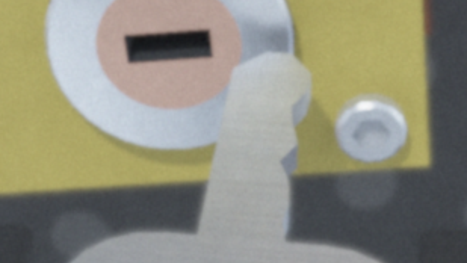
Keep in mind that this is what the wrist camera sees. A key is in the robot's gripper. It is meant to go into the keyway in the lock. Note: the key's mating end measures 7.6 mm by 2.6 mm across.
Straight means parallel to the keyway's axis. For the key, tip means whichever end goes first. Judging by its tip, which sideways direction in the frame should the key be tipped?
Left
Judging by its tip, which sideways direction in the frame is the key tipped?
Right
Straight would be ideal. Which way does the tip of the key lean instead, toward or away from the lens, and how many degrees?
Toward the lens, 5°
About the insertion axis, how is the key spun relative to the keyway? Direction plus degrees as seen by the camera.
CW 6°
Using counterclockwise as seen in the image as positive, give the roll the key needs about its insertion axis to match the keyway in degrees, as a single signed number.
6
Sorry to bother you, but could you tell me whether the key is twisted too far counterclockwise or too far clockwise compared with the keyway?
Clockwise
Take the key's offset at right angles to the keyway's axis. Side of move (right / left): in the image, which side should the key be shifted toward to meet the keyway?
Left
